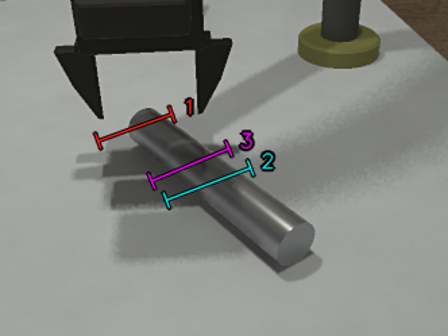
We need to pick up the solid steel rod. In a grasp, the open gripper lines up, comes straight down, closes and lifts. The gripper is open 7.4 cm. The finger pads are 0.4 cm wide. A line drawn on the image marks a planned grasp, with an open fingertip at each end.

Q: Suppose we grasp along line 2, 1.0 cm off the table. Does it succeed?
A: Yes.
